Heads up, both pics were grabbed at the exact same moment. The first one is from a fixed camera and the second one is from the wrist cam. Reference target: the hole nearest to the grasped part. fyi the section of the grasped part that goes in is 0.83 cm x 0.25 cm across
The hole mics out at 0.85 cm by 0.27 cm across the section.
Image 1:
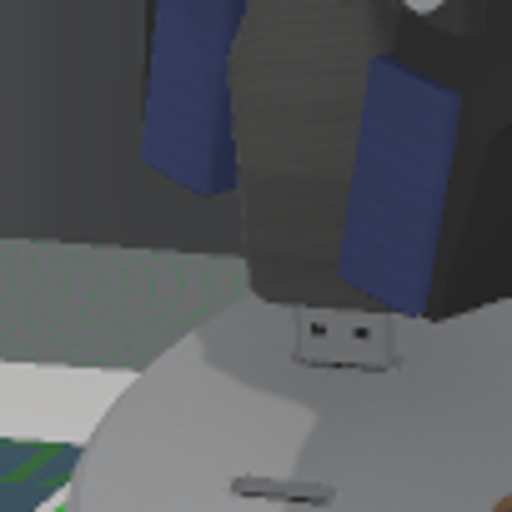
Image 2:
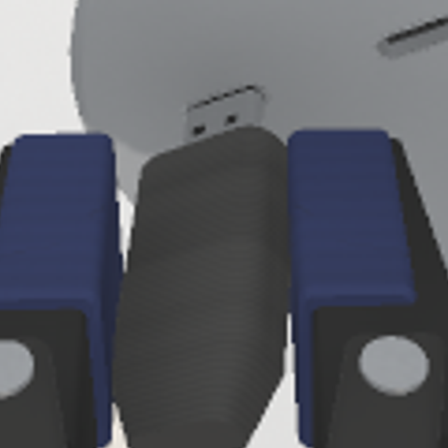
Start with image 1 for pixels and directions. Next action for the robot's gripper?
It's lined up and straight, so guide it straight in.
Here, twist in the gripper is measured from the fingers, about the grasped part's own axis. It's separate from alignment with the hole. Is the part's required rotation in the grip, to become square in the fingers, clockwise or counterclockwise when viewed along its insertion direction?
Clockwise
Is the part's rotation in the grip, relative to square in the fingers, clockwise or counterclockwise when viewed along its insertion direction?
Counterclockwise
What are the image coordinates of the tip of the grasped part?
(346, 357)
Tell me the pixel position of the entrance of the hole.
(346, 359)
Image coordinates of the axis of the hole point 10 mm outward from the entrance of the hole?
(338, 256)
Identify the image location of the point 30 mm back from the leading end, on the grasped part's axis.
(321, 35)
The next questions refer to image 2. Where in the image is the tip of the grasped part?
(225, 106)
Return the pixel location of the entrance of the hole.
(225, 104)
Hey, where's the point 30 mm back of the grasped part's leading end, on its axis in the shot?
(192, 394)
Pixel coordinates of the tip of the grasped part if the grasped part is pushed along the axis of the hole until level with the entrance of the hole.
(225, 104)
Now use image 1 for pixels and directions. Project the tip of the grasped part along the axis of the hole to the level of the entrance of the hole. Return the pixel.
(346, 359)
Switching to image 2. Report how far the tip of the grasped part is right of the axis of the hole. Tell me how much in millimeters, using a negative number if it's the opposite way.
0.0
